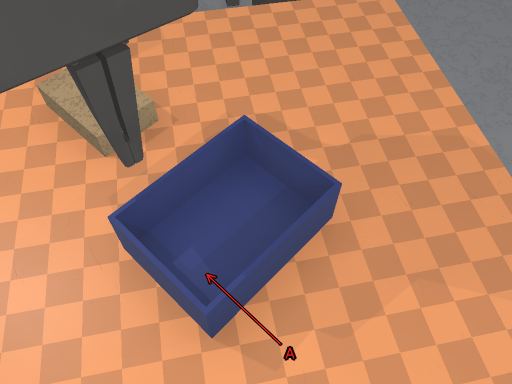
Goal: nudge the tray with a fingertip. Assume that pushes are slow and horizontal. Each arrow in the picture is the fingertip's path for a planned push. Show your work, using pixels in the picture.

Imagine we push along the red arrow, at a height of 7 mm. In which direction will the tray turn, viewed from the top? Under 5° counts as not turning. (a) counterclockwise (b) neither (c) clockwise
Center of mass: (229, 221)
Path: (280, 344) to (206, 274)
Looking along the push, its line passes 42 mm left of the center of mass.
Pushing on the left turns it clockwise.
Answer: c
